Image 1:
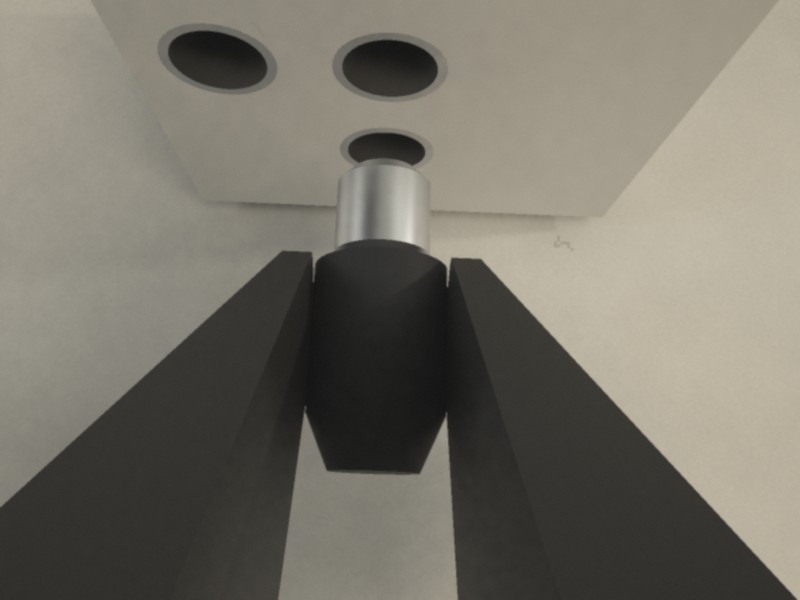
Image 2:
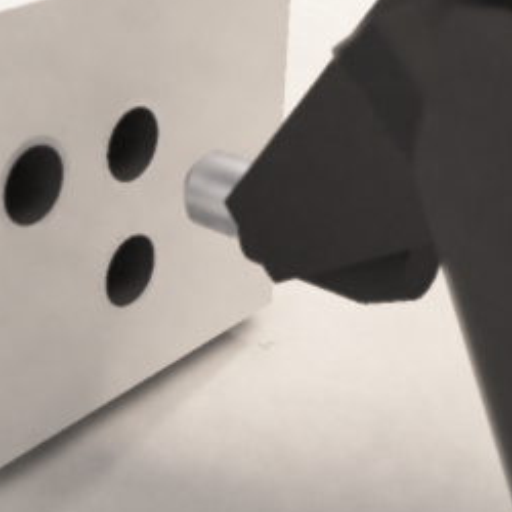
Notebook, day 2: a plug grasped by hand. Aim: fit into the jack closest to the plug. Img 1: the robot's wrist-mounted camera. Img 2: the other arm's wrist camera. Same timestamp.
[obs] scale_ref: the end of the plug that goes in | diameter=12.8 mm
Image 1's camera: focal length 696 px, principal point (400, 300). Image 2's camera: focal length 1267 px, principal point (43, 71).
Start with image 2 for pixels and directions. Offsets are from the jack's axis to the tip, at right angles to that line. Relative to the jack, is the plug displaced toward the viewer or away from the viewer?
Away from the viewer
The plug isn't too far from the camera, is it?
Yes, it is.
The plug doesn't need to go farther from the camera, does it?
No, it doesn't.
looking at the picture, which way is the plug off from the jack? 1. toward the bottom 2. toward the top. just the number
1
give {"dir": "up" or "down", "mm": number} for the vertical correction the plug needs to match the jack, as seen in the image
{"dir": "up", "mm": 2.5}
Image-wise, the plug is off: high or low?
Low
